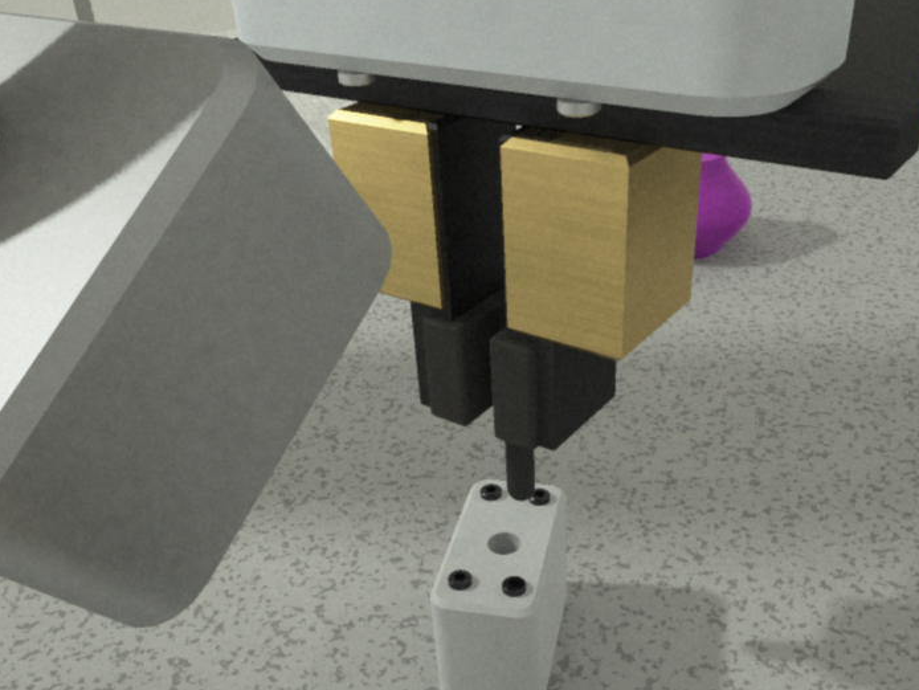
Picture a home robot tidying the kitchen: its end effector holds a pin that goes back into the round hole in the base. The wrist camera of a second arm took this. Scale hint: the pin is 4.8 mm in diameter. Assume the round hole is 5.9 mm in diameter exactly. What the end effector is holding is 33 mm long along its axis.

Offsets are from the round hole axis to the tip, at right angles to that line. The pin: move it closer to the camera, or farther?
Closer

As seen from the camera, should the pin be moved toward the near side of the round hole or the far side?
near

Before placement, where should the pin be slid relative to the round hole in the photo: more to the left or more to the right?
It should be slid more to the left.

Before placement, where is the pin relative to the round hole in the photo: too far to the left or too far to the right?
It's too far to the right.
